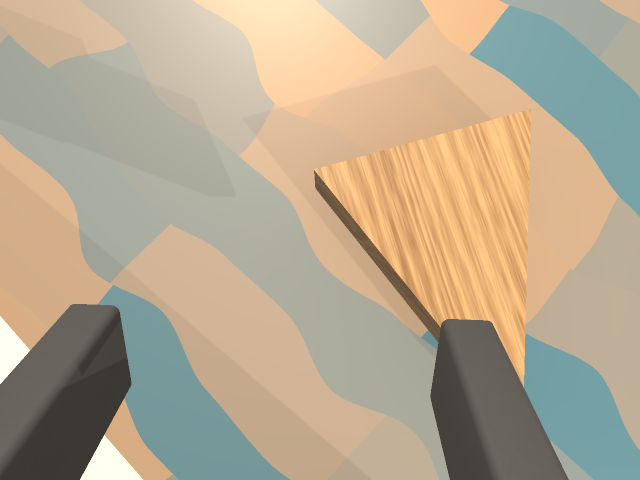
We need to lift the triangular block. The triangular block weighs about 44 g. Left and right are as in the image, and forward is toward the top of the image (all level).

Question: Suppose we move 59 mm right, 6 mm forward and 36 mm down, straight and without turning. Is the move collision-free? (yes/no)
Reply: yes

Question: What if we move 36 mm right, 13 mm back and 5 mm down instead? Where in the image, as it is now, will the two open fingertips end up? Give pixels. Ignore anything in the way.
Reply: (284, 399) and (586, 412)
